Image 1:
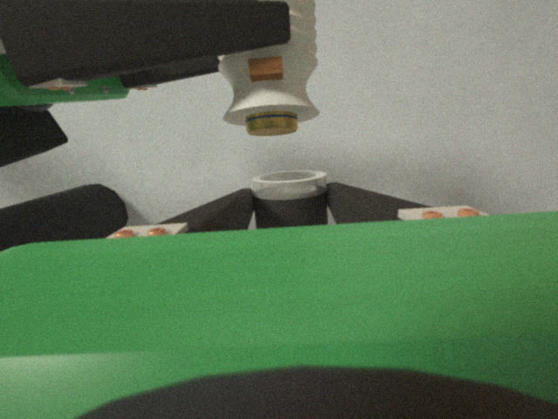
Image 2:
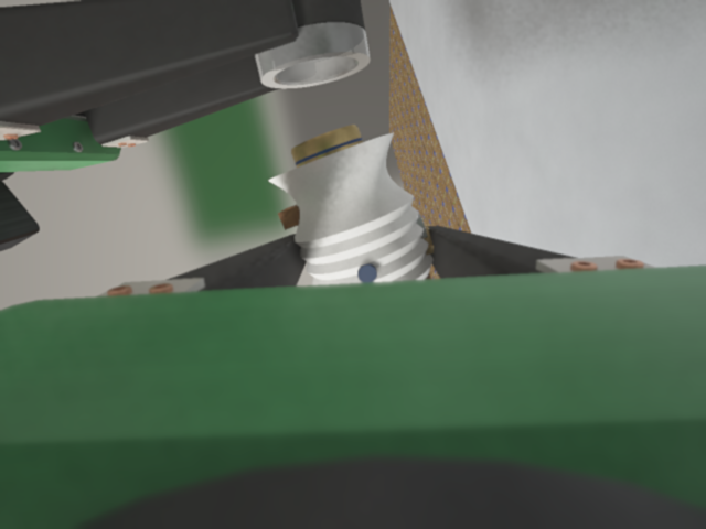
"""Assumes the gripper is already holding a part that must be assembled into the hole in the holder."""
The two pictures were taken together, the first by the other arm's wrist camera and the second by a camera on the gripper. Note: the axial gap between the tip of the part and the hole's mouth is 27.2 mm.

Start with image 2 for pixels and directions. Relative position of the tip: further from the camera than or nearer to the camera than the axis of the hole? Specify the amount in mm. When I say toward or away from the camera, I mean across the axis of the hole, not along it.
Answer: Nearer, 8 mm

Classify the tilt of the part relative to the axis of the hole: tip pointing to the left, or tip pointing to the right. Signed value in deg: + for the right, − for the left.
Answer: -9

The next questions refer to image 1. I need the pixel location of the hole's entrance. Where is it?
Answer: (288, 175)

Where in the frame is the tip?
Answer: (272, 132)

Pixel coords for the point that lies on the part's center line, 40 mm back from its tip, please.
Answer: (268, 62)

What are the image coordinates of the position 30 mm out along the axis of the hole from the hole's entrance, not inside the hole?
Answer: (285, 126)

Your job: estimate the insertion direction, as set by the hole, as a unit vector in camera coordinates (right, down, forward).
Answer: [0.07, 0.96, 0.26]

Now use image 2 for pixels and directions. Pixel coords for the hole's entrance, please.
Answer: (316, 72)

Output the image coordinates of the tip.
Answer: (323, 137)

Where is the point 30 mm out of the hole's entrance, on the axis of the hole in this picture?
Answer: (330, 144)

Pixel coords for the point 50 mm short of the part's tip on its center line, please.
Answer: (362, 243)

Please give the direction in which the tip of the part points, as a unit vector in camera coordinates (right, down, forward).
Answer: [-0.34, -0.90, -0.26]

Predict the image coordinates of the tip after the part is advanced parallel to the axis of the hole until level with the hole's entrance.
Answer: (309, 68)

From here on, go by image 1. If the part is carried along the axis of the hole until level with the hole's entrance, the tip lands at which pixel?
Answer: (275, 177)
